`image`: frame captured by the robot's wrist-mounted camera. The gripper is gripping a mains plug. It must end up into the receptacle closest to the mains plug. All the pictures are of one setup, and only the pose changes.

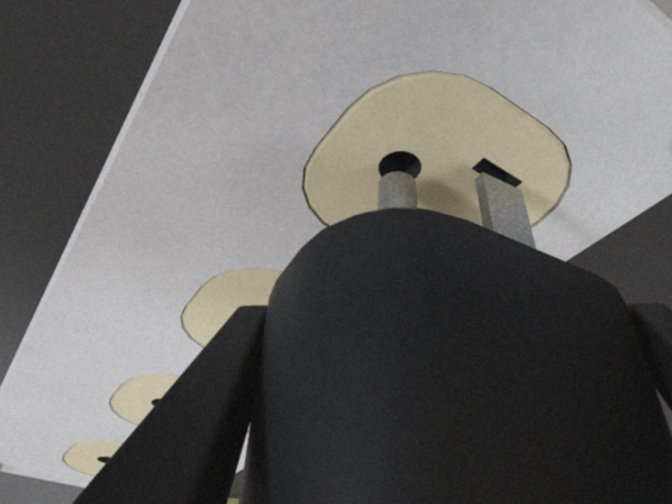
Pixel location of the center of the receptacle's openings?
(434, 187)
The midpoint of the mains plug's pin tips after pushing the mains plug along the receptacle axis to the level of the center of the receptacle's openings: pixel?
(433, 187)

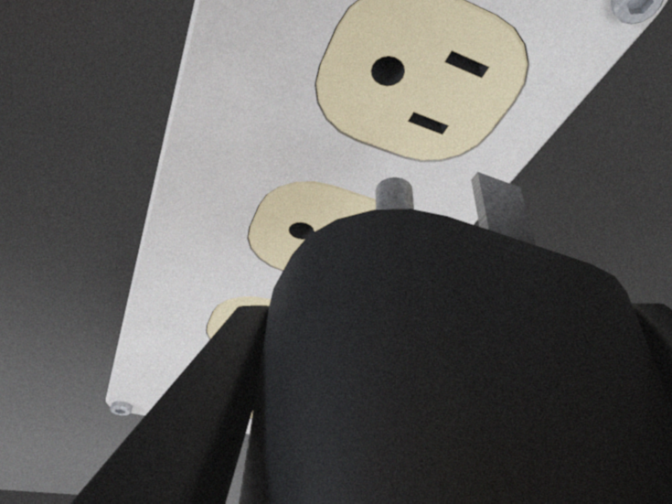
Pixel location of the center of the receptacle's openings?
(419, 84)
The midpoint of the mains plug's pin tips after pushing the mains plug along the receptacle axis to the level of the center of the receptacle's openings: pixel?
(421, 82)

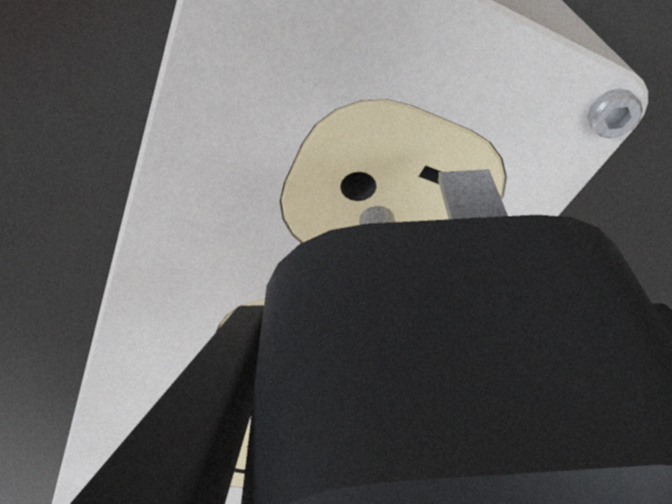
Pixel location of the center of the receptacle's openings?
(392, 198)
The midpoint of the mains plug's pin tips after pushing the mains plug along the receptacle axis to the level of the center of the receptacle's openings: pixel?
(411, 169)

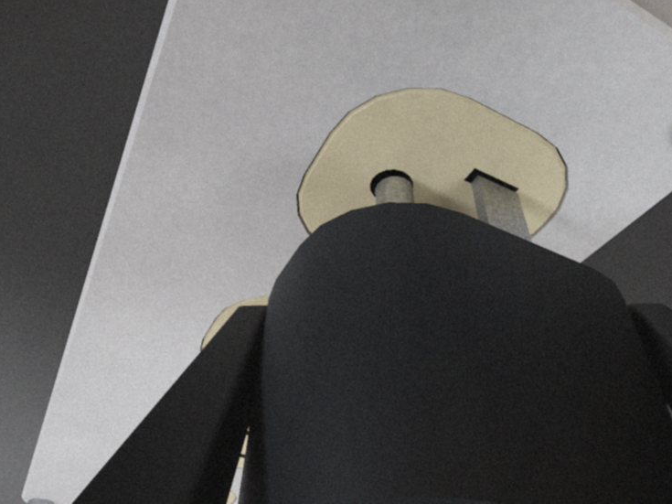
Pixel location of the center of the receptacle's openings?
(430, 202)
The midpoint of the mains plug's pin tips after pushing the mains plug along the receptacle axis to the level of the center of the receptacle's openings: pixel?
(432, 203)
